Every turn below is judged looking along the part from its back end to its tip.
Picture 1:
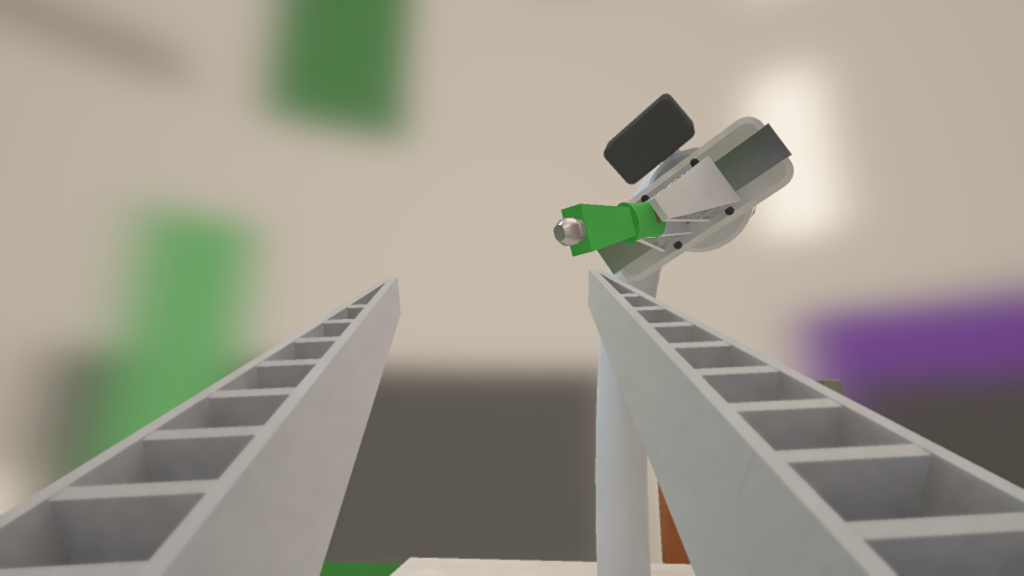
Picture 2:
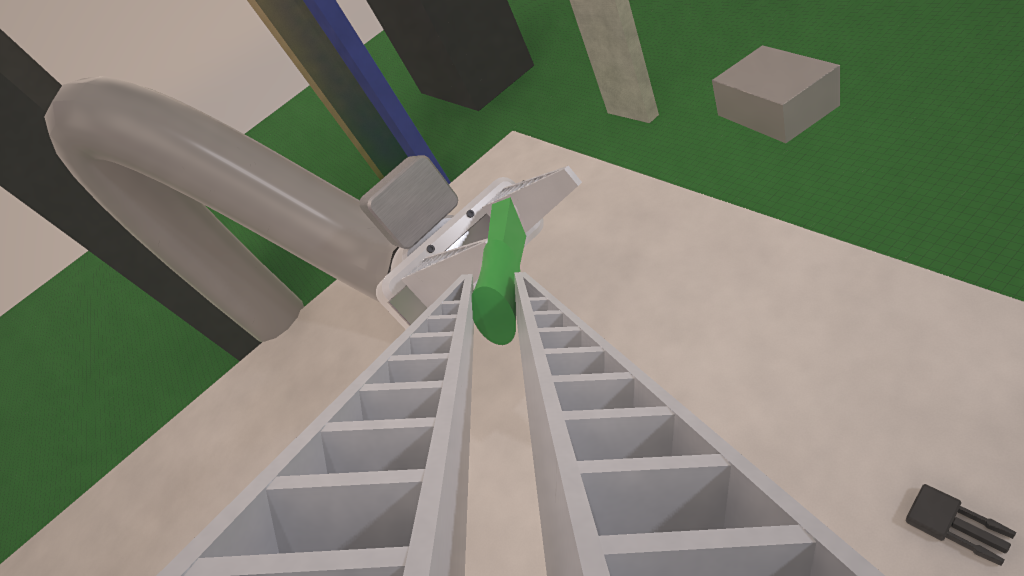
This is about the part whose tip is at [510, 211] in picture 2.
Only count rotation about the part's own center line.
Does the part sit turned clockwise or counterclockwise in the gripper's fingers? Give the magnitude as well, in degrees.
Counterclockwise, 21 degrees
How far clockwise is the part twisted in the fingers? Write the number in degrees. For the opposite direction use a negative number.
-21
